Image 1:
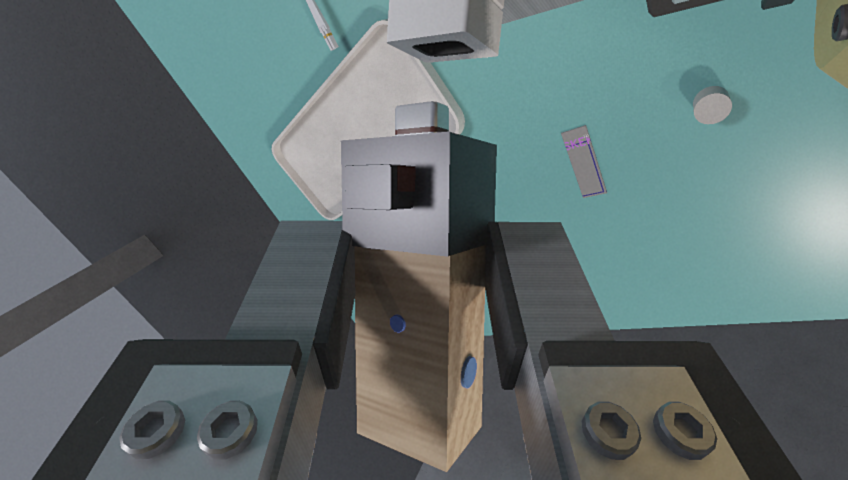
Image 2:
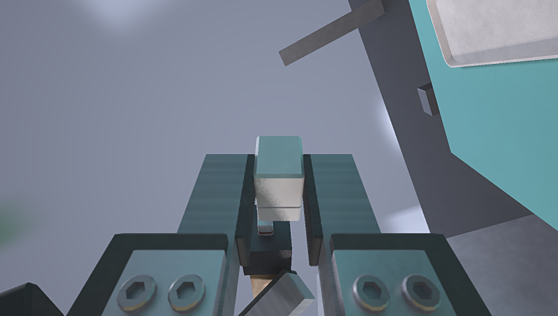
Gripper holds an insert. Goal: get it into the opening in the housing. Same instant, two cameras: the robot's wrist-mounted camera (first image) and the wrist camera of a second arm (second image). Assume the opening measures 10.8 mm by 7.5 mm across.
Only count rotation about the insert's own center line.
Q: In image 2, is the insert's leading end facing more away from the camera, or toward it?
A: Toward
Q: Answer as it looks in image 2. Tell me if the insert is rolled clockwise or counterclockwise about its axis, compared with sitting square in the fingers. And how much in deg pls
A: Clockwise, 32 deg
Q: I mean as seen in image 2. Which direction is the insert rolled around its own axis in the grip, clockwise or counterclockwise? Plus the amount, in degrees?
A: Clockwise, 32 deg
